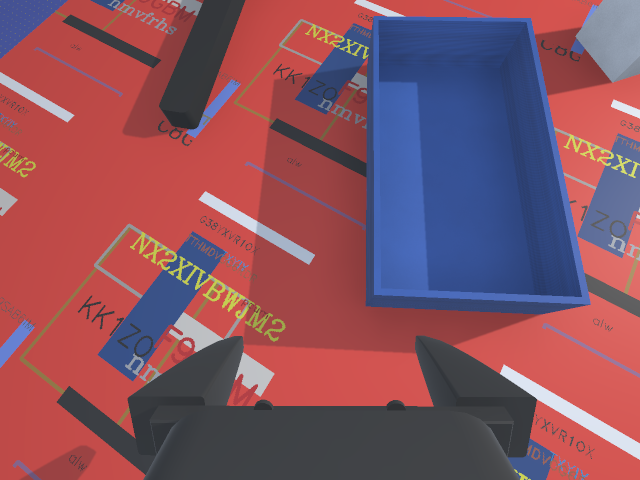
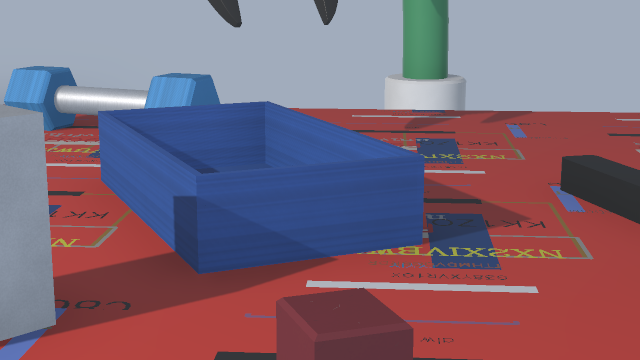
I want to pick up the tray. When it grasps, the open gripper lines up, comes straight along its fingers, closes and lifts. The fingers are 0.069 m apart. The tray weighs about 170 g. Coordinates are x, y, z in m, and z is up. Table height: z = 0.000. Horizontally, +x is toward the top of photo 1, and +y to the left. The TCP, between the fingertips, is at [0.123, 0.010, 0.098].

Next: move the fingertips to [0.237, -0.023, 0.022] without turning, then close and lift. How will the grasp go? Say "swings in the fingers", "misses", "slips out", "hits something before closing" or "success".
success

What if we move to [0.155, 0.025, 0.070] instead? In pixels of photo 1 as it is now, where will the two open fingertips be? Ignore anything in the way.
[231, 277] and [366, 276]

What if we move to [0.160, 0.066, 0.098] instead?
[124, 253] and [279, 252]
